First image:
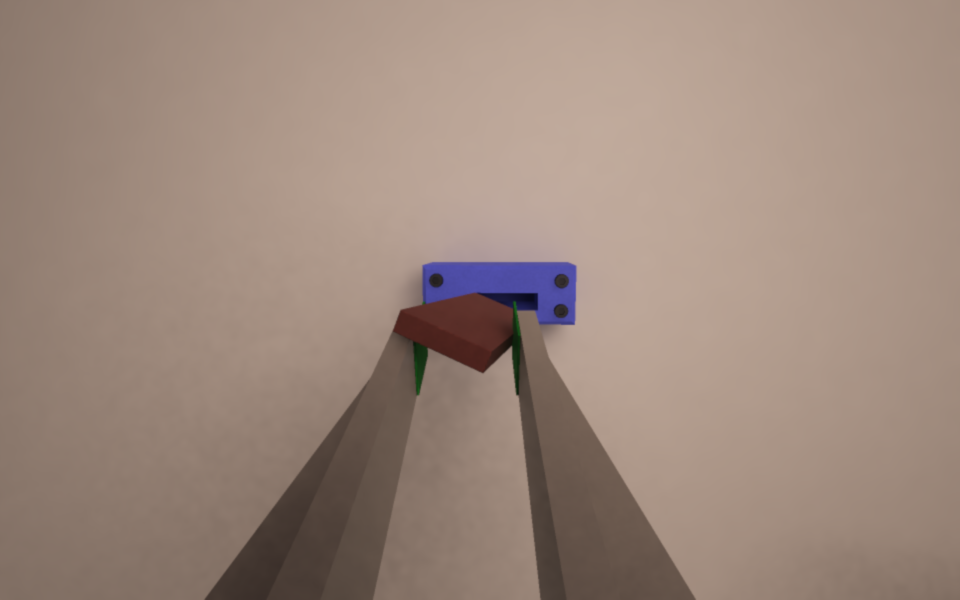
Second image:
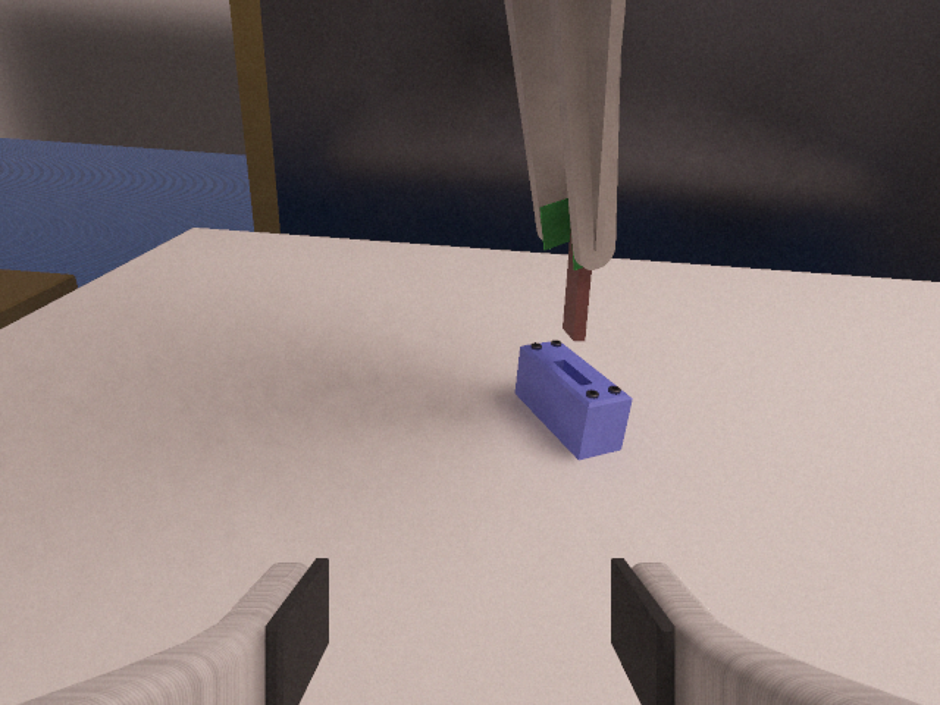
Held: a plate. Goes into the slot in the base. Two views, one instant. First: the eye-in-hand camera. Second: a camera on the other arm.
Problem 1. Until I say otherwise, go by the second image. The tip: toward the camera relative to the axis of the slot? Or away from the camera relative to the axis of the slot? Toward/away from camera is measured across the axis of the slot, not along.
Away

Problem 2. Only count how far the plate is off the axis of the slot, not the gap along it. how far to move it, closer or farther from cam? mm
closer, 0.9 mm

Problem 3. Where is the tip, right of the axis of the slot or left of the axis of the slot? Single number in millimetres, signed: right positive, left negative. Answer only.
-2.1

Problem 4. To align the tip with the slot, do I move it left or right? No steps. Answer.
Right

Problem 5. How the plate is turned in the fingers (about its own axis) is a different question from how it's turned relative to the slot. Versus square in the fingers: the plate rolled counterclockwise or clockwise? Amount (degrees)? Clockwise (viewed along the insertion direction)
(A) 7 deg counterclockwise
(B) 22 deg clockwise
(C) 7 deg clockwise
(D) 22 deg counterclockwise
B

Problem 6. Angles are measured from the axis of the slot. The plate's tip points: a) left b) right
b

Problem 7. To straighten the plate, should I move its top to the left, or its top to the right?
Top to the right

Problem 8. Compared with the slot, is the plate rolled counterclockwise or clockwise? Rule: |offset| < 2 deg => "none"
Clockwise

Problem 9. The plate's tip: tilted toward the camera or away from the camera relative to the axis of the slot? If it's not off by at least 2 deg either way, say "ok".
Toward
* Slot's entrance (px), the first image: (507, 301)
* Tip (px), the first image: (500, 311)
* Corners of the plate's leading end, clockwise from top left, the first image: (475, 292), (533, 317), (527, 331), (469, 306)
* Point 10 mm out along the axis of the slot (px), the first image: (507, 305)
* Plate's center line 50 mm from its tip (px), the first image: (457, 332)
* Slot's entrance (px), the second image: (572, 372)
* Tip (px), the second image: (573, 335)
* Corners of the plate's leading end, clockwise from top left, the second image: (562, 328), (573, 329), (585, 341), (573, 341)
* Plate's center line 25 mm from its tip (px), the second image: (578, 275)
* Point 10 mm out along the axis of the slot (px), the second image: (575, 351)
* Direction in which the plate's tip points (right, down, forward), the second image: [-0.04, 0.96, 0.28]
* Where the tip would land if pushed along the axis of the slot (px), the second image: (567, 370)
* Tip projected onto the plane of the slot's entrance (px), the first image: (501, 304)
